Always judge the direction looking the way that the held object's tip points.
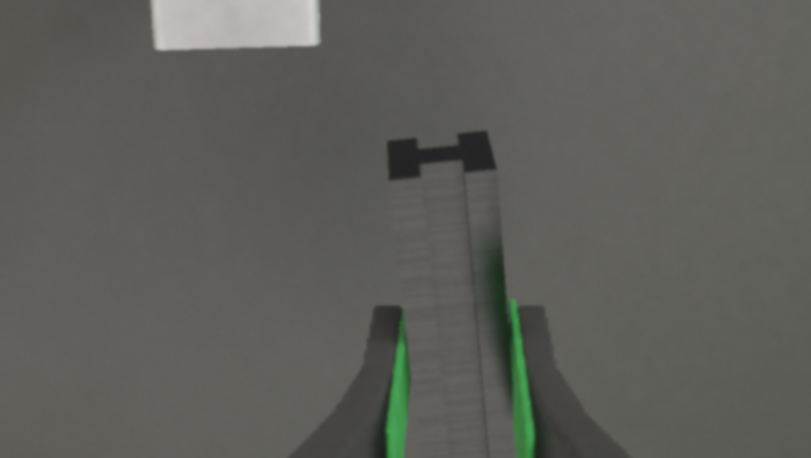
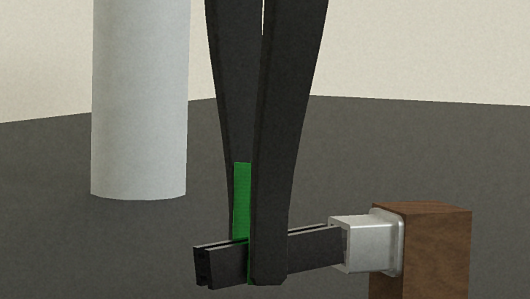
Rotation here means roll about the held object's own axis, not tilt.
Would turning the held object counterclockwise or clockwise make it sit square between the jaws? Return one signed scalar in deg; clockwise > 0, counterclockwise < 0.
-4
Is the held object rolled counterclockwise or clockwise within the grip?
Clockwise
